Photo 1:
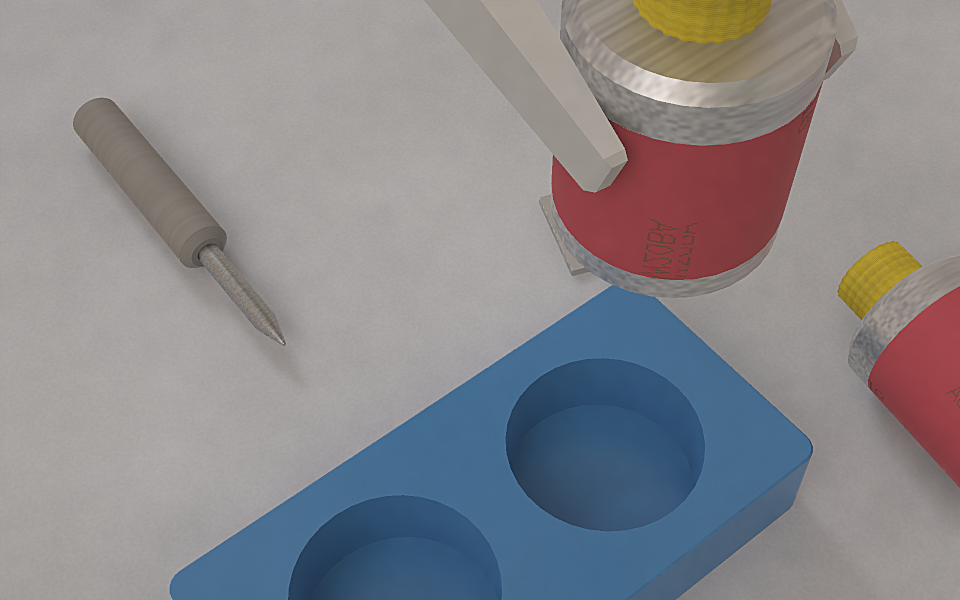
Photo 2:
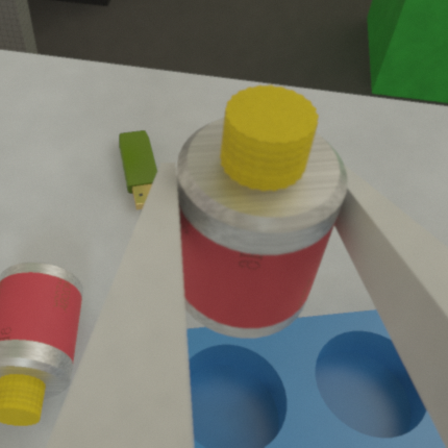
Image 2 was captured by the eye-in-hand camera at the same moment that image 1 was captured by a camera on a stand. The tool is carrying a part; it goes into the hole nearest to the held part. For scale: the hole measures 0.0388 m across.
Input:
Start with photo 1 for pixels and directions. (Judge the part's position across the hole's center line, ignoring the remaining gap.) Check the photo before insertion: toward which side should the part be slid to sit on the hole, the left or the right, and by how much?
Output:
The left, 4.9 mm
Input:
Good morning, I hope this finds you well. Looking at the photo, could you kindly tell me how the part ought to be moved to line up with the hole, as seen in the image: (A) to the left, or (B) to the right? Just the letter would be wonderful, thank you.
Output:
A
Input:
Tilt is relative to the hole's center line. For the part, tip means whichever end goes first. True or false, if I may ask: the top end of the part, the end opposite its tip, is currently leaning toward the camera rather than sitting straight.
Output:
True
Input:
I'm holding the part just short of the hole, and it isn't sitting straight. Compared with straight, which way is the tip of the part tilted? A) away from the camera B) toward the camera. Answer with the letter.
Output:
A
